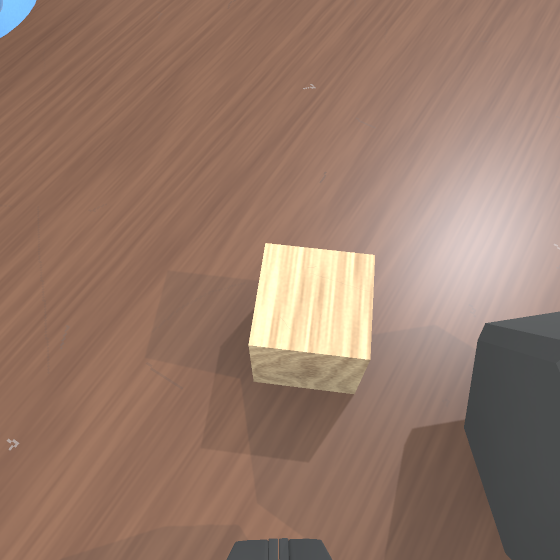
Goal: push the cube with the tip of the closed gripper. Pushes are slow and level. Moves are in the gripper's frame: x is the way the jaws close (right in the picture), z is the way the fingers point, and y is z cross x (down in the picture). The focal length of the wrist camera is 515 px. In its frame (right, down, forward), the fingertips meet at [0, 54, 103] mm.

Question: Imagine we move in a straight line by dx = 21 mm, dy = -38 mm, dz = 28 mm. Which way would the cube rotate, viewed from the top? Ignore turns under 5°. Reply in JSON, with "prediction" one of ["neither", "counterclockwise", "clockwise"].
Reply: {"prediction": "counterclockwise"}
